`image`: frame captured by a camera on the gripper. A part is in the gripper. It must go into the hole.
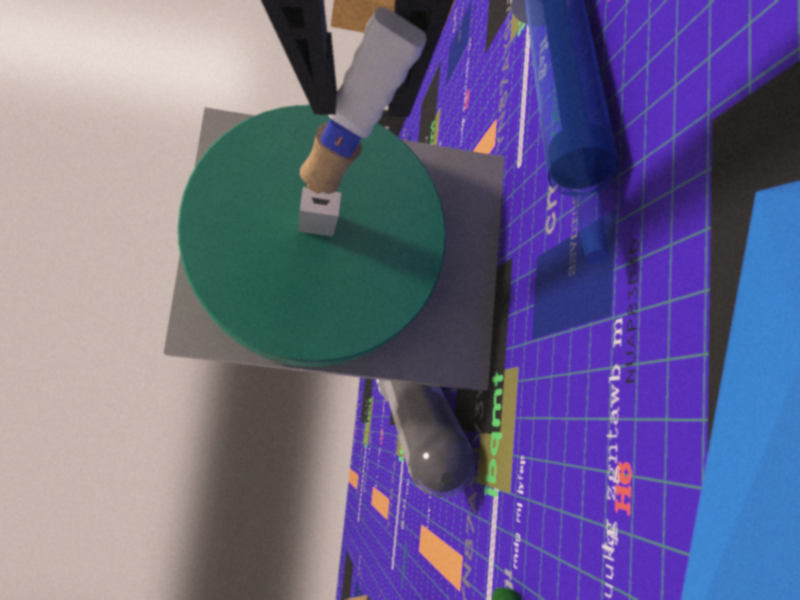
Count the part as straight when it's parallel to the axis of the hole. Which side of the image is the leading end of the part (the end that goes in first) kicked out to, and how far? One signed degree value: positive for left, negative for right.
7°
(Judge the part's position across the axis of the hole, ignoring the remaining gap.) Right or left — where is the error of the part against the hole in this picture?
Left
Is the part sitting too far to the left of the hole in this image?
Yes
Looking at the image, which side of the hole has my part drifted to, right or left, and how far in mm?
Left, 2.3 mm
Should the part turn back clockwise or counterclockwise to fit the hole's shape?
counterclockwise
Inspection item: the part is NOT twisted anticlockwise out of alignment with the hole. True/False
True
